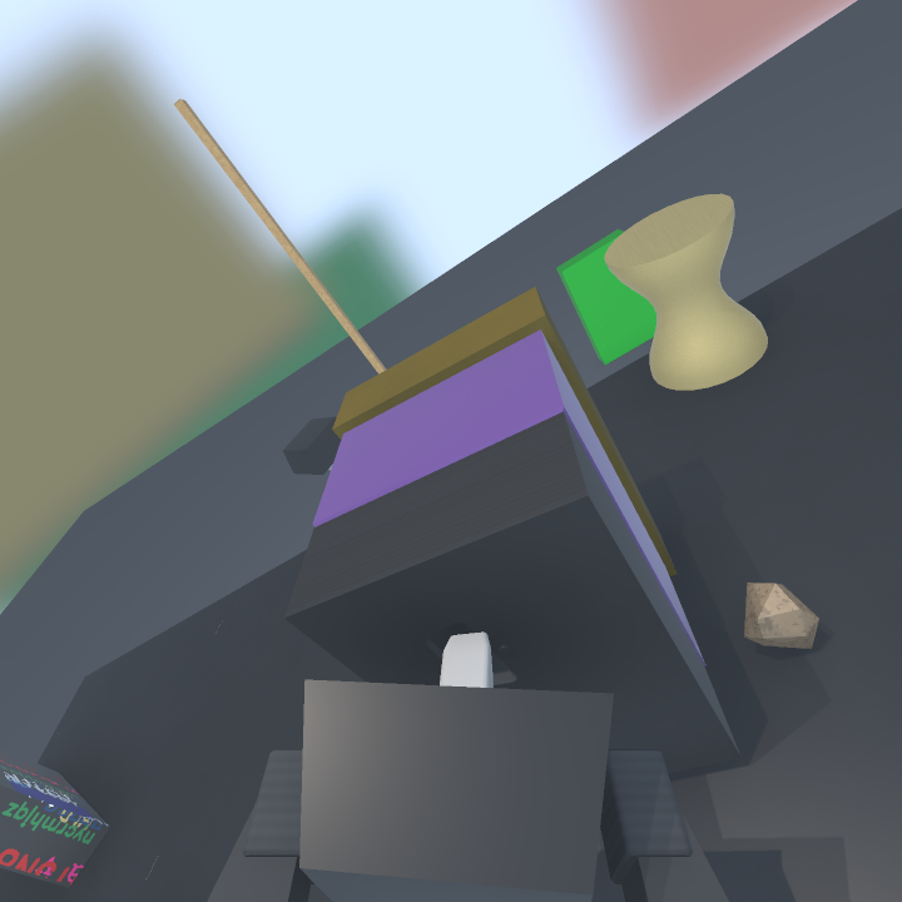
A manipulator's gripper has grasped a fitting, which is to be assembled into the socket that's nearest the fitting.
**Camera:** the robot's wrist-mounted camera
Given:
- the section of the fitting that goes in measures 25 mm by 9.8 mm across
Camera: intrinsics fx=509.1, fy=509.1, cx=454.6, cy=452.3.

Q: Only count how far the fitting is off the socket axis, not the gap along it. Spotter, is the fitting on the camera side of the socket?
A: Yes
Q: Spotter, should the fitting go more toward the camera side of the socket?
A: No
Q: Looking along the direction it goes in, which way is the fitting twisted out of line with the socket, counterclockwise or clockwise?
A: It's twisted 26.1° clockwise out of line.
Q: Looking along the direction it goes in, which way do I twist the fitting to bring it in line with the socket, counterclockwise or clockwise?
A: Twist it 26.1° counterclockwise.
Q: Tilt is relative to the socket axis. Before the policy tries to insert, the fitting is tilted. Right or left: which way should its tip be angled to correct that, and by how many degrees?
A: Left, 4.2 degrees
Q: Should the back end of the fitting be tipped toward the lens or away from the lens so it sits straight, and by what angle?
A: Toward the lens, 2.2°
